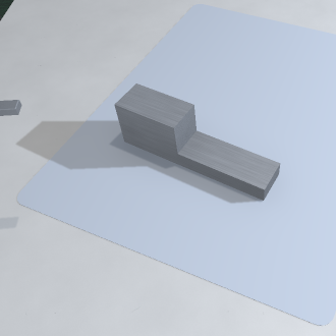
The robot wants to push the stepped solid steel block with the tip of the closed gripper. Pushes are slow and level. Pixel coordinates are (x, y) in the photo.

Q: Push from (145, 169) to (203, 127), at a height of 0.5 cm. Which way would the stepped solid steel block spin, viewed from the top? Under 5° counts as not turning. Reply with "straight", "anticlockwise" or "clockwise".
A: clockwise
